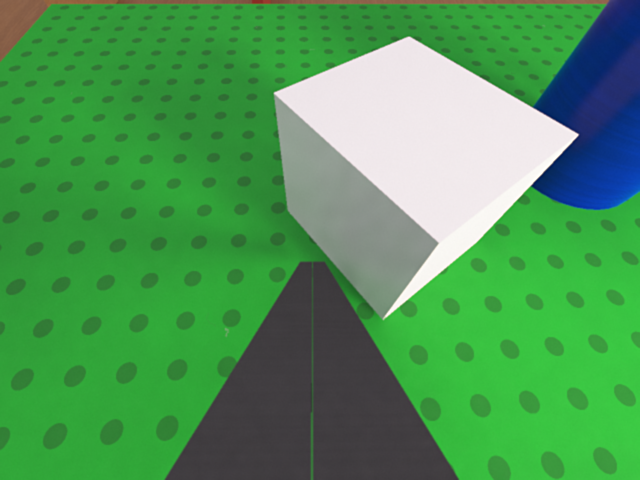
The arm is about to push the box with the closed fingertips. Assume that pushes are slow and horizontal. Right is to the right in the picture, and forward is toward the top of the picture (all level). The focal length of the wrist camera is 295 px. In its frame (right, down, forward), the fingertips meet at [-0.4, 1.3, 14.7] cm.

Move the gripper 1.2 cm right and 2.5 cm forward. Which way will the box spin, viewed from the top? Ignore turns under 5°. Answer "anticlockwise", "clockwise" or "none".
clockwise
